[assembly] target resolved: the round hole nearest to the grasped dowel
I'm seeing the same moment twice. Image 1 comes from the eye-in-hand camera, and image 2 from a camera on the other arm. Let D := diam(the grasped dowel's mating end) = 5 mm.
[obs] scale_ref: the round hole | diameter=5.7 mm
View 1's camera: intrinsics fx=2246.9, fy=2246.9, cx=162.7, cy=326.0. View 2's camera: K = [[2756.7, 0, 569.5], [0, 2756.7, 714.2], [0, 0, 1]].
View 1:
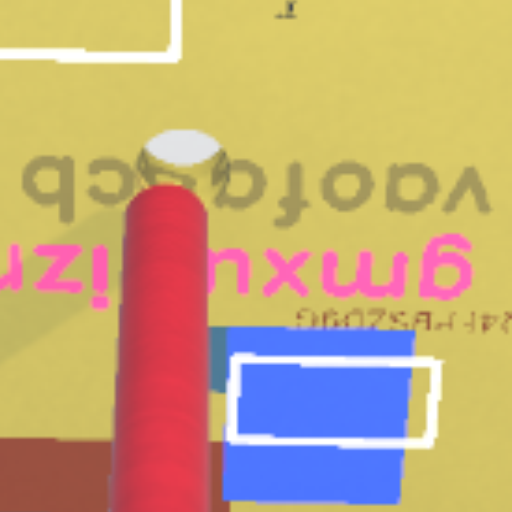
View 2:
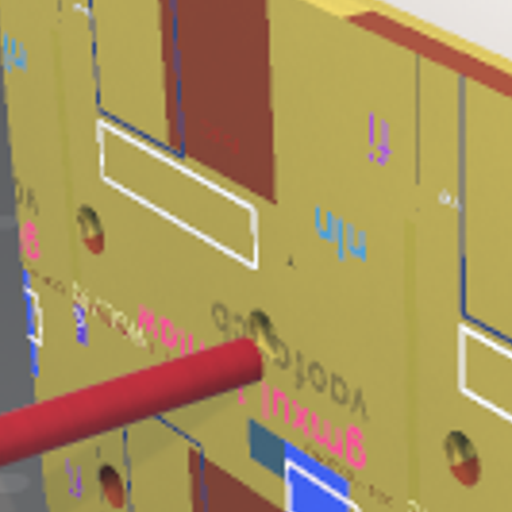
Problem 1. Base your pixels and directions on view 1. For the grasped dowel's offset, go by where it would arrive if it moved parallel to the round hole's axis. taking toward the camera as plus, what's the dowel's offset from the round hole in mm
-2.7 mm
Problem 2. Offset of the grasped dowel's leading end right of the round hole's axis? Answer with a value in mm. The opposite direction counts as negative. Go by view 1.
-0.9
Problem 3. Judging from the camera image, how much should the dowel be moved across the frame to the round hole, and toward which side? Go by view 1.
0.9 mm toward the right
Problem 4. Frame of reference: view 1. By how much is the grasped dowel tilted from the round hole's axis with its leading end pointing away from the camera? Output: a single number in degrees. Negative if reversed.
0.0
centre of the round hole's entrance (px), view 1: (182, 171)
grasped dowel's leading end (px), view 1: (166, 220)
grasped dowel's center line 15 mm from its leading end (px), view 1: (162, 362)
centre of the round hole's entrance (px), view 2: (262, 335)
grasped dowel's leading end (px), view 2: (250, 359)
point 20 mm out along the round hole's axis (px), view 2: (97, 389)
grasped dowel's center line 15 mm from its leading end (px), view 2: (128, 399)
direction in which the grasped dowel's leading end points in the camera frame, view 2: [0.77, -0.34, 0.54]
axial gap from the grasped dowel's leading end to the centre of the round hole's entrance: 1.1 mm
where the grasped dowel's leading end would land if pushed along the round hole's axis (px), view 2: (258, 356)
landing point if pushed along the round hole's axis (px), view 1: (166, 211)
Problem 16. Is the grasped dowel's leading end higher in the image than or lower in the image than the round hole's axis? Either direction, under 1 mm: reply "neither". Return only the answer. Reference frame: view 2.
lower
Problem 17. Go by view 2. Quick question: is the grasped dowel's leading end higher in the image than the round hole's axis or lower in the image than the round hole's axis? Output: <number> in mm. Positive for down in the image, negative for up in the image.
+1.9
